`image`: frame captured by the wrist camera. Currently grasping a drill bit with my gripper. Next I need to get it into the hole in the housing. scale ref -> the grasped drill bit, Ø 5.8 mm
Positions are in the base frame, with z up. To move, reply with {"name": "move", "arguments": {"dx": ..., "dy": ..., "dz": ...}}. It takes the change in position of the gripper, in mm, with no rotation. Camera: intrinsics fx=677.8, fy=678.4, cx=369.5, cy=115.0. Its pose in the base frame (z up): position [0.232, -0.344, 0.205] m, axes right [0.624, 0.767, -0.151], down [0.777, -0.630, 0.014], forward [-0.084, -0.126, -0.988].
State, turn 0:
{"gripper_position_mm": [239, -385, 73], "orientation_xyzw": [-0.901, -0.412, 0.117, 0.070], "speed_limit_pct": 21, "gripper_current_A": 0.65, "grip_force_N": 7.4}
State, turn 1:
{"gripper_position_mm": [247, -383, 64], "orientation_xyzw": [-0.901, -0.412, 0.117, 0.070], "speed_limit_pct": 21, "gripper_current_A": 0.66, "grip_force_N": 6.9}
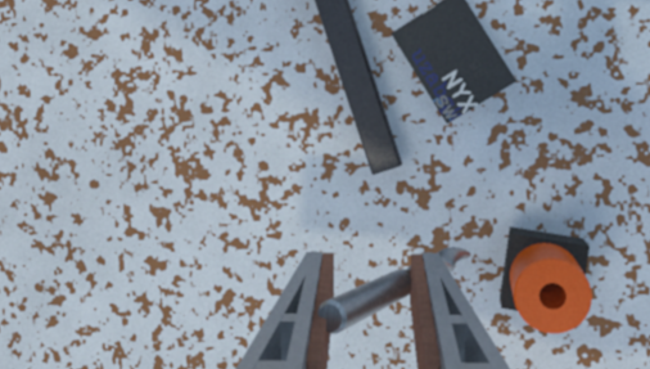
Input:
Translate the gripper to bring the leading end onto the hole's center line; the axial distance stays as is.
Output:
{"name": "move", "arguments": {"dx": 22, "dy": 12, "dz": 0}}
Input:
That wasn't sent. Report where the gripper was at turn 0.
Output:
[239, -385, 73]
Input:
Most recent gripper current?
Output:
0.66 A
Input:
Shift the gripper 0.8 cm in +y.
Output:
{"name": "move", "arguments": {"dx": 0, "dy": 8, "dz": 0}}
